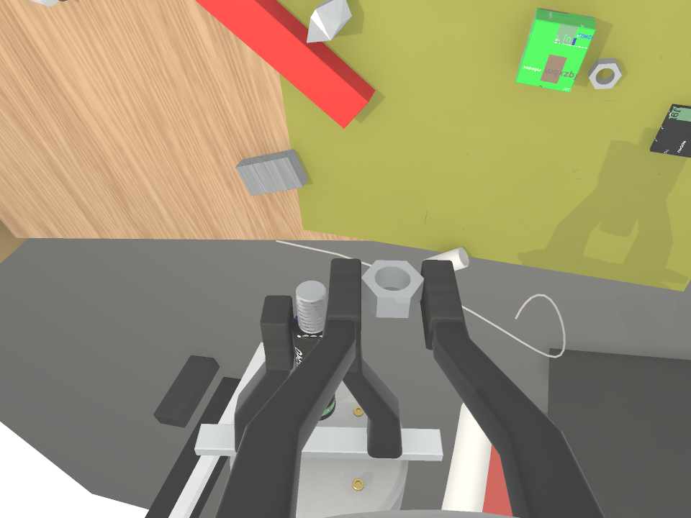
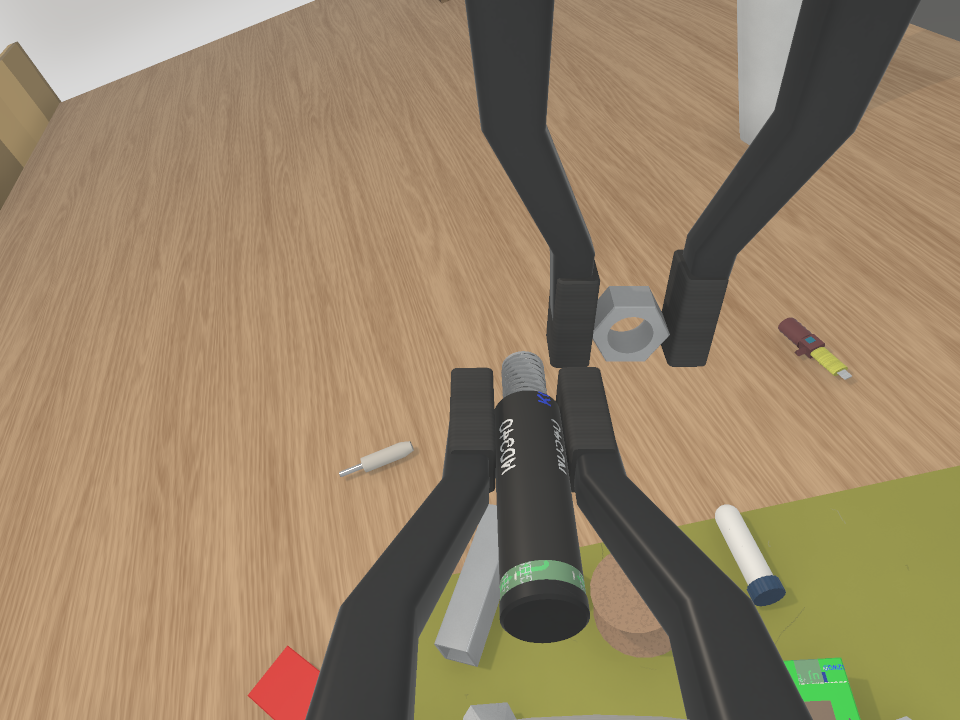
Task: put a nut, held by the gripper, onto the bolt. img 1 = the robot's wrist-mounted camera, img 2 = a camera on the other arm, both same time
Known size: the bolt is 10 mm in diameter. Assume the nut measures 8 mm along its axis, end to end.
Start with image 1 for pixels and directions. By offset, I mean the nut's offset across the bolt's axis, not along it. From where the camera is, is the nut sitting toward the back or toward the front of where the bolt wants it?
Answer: front
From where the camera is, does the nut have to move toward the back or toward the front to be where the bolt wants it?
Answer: back
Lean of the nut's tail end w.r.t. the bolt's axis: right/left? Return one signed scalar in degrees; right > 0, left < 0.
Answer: 0
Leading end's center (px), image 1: (390, 298)
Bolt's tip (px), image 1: (310, 290)
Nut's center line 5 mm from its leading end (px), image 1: (391, 286)
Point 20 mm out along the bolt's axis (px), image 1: (308, 240)
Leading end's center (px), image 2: (630, 335)
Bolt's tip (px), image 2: (522, 366)
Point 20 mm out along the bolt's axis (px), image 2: (517, 315)
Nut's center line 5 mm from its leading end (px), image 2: (626, 322)
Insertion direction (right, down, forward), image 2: [0.01, 0.64, -0.77]
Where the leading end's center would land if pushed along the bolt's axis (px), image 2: (632, 344)
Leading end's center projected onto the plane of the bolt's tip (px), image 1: (390, 306)
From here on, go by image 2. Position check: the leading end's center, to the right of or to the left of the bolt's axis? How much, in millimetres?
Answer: 25.6 mm right
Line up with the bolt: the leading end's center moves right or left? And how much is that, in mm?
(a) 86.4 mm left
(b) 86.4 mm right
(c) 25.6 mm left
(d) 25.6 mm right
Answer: c
